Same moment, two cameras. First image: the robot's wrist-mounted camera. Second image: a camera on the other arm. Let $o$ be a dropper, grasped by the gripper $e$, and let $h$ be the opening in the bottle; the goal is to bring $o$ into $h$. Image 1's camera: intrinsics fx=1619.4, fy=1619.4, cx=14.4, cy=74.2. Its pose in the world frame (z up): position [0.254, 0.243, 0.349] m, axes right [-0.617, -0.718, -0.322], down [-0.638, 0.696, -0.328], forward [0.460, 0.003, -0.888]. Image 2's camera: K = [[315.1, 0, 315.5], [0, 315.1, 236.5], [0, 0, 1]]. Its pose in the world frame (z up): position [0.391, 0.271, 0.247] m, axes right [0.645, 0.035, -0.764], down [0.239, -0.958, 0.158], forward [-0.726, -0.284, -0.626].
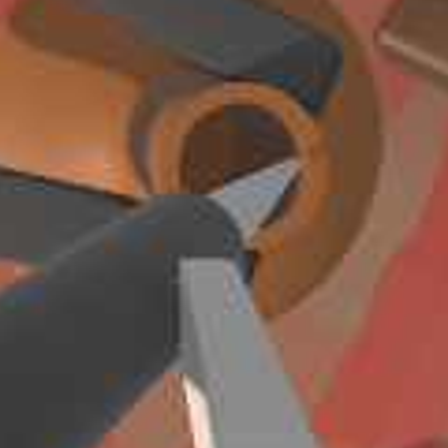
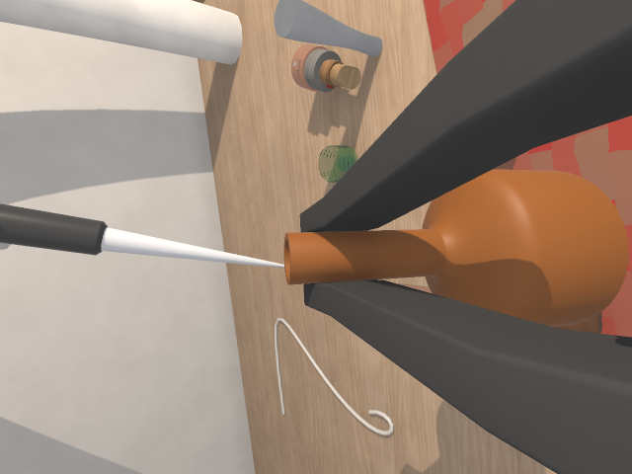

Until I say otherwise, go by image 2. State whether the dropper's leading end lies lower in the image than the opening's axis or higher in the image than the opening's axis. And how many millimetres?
2.5 mm lower

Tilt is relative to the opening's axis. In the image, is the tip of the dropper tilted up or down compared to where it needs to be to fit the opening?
down

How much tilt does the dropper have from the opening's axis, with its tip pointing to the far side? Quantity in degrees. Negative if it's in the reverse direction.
15

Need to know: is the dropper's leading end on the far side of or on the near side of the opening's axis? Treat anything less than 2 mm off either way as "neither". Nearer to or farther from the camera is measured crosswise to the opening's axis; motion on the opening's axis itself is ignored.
Far side

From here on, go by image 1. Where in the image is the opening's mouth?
(243, 167)

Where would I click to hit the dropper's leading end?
(294, 163)

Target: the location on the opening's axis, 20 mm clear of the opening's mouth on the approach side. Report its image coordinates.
(274, 181)

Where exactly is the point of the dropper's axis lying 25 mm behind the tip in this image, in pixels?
(252, 198)

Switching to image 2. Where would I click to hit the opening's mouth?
(287, 258)

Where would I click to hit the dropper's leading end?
(283, 266)

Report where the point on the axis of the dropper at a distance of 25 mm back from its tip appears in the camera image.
(209, 254)

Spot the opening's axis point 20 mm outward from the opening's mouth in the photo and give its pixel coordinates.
(224, 261)

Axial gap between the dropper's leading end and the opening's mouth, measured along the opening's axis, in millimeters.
0.8 mm

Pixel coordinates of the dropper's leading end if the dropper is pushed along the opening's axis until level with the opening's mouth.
(285, 266)

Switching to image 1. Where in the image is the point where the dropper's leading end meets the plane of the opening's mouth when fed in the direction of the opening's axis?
(293, 163)

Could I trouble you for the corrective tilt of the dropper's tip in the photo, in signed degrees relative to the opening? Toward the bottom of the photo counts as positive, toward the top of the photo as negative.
+4°
